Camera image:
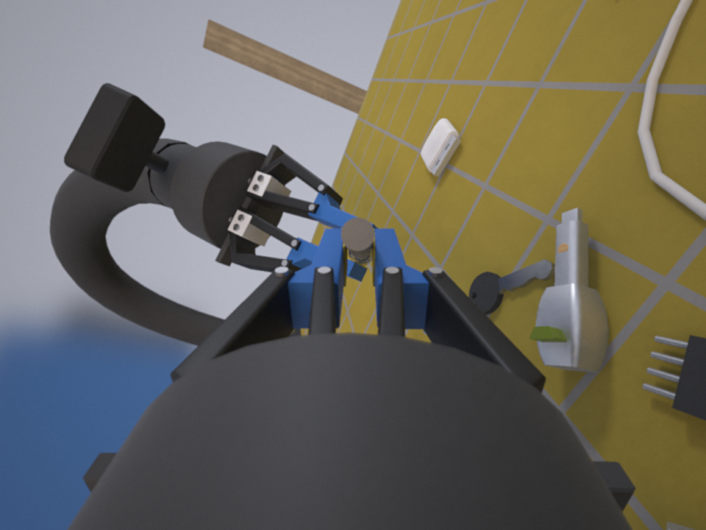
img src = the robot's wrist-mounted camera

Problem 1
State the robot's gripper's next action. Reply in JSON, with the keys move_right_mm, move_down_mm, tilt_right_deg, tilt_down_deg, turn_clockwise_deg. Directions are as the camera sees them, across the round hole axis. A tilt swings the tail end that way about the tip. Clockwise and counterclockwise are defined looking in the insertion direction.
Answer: {"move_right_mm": 0.0, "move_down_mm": -0.1, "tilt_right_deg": 0, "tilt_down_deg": 0, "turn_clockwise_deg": 0}
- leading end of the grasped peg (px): (361, 249)
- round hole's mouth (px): (361, 249)
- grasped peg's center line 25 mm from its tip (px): (360, 246)
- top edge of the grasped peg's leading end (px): (361, 239)
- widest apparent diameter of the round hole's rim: 21 px
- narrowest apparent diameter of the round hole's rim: 21 px
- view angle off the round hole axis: 3.8°
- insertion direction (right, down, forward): [0.03, 0.02, 1.00]

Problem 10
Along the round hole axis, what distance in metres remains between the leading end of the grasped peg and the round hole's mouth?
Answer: Hard to tell when looking along the axis: probably 0.0000 to 0.0180 m. A look from the side would settle it.
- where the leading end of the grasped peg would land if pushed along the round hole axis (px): (361, 249)
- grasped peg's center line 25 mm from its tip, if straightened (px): (360, 246)
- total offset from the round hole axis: 0.0001 m
